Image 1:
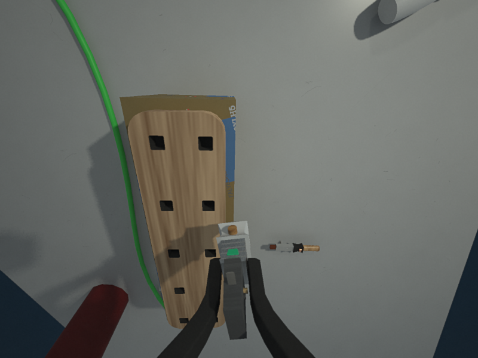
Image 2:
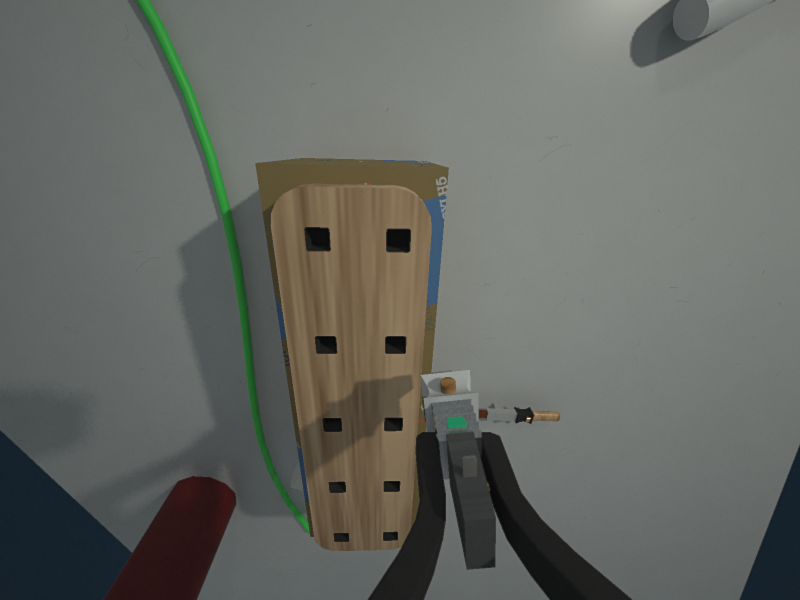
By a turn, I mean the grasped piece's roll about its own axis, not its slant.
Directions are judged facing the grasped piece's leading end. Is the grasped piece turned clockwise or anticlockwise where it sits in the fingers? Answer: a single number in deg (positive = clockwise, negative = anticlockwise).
+8
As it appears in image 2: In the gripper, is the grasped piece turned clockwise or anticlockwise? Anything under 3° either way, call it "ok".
anticlockwise
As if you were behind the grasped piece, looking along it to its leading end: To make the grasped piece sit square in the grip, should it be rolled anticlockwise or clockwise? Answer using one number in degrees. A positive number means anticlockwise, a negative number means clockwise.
-8
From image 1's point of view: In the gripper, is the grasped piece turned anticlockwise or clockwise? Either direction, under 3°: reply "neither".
anticlockwise
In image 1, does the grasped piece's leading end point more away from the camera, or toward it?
away
